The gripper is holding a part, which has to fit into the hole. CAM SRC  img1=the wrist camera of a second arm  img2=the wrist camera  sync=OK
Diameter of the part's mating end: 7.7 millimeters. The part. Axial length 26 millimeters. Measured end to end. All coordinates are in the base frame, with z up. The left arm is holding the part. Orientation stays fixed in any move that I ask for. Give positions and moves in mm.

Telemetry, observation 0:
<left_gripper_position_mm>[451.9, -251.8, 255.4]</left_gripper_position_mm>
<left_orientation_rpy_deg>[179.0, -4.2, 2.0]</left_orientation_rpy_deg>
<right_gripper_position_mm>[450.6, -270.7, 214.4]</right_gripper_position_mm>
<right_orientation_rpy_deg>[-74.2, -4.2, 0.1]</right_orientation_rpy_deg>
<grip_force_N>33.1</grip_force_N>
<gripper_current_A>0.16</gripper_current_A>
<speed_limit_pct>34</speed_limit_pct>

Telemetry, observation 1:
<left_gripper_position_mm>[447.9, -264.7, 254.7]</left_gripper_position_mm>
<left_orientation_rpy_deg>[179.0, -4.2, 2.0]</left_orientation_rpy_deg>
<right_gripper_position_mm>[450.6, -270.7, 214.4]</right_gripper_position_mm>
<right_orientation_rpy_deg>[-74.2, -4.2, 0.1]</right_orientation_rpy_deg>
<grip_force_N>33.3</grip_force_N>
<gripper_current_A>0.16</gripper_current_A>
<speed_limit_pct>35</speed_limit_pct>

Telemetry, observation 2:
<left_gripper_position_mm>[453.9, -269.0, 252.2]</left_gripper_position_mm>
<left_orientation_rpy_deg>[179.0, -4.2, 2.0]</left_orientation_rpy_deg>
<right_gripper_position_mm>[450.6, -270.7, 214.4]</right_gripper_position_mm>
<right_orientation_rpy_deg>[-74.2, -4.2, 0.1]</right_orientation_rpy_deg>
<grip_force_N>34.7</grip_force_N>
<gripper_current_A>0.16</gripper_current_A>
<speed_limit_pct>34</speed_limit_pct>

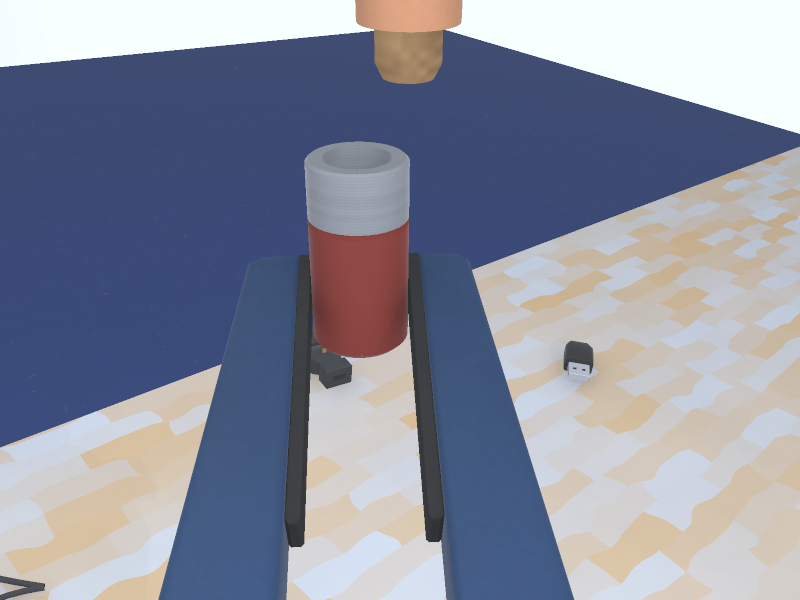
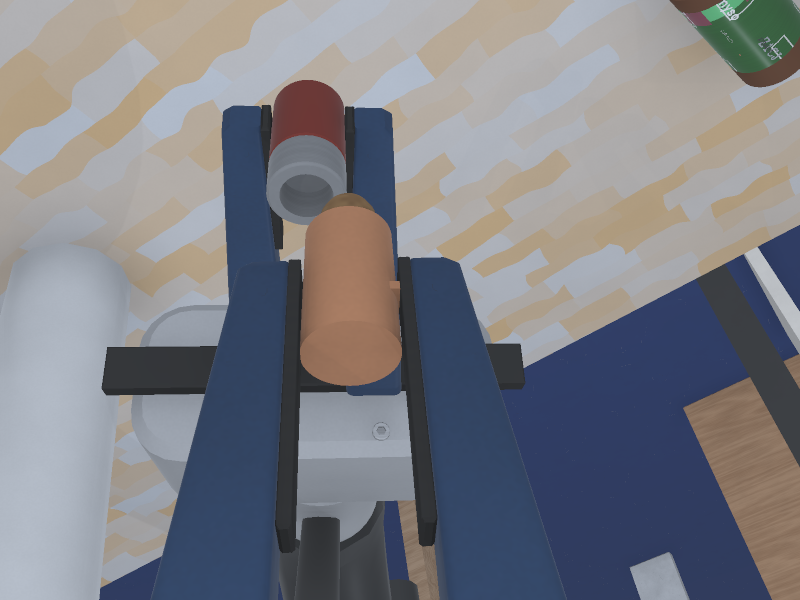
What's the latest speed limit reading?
34%
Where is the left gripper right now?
[453.9, -269.0, 252.2]
